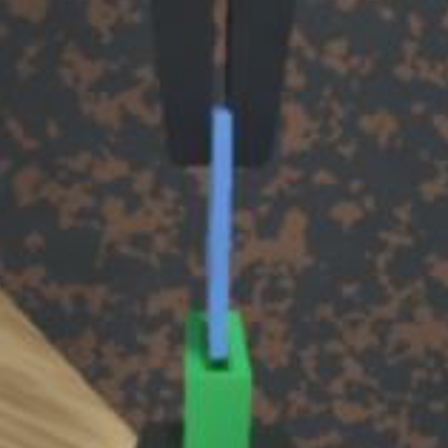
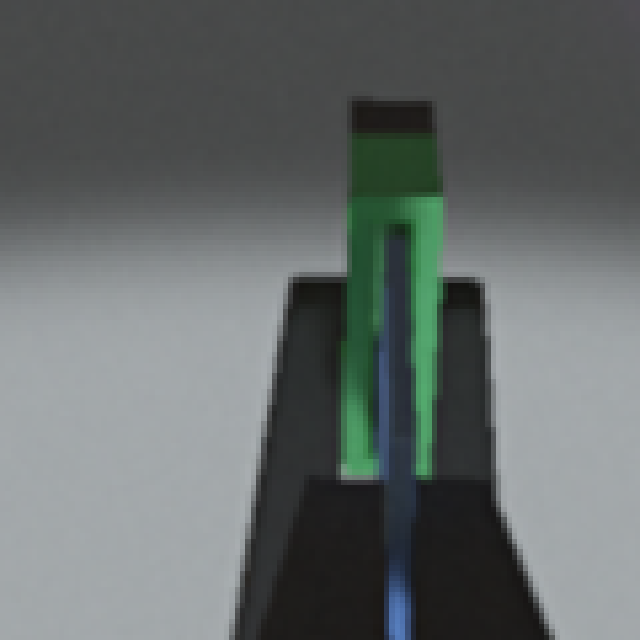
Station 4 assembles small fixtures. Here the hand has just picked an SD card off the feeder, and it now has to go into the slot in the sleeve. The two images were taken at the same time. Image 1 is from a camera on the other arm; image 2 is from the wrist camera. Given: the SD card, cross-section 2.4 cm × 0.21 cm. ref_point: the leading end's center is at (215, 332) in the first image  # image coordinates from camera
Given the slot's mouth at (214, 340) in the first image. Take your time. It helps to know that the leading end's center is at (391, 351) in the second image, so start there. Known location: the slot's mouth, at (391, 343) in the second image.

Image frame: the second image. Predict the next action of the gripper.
It's lined up and straight, so guide it straight in.
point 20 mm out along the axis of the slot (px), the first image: (218, 204)
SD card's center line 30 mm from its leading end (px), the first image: (219, 123)
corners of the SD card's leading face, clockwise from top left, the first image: (206, 308), (219, 309), (225, 359), (210, 359)
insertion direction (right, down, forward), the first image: [-0.01, 0.96, 0.29]
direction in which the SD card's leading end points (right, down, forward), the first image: [-0.01, 0.96, 0.29]
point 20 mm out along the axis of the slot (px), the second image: (395, 468)
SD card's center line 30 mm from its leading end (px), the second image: (397, 553)
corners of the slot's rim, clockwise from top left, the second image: (377, 223), (413, 224), (403, 453), (370, 453)
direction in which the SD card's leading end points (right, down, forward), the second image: [0.02, -0.50, 0.87]
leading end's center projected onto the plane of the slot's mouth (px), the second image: (391, 343)
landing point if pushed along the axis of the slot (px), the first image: (214, 340)
